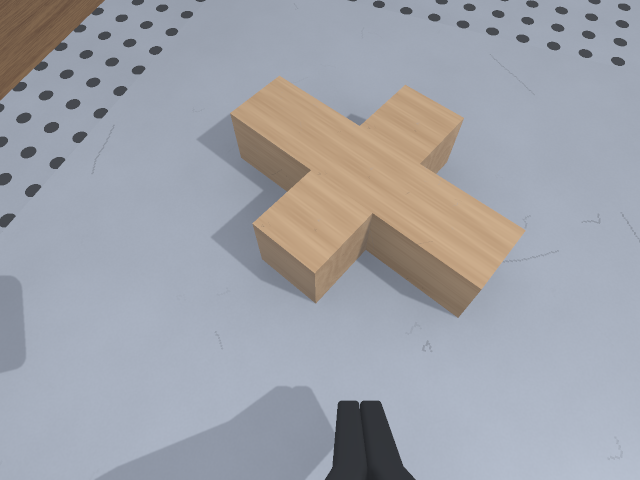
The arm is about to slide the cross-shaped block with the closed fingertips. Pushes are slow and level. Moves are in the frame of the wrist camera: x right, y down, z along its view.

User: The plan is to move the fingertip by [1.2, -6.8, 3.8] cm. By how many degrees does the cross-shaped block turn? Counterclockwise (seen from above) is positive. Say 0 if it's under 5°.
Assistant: 10

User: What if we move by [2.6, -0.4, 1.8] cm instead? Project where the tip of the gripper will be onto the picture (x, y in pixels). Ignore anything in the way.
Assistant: [436, 391]
